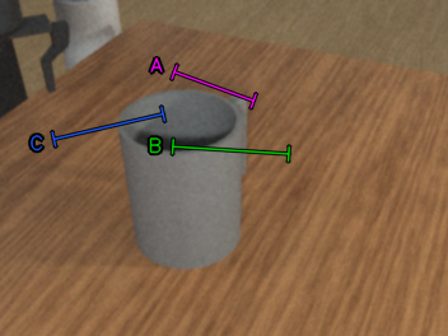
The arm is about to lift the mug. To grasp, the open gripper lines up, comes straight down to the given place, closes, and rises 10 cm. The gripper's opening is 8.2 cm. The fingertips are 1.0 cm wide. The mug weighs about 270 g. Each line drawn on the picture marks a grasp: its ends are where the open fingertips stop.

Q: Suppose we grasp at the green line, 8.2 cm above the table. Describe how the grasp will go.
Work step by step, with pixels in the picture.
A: Open fingertips: [172, 146] and [288, 153]
Way in: clear.
The fingers overlap it by 2.2 cm from their tips.
Width at the pads: 0.4 cm
Once gripped, the pads press on it about 5° from head-on.
Weight: about 270 g
Center of mass: [190, 183], 3.8 cm horizontally from the middle of where it's gripped
The pads can hold that.
Answer: It's held firmly, and lifts cleanly.
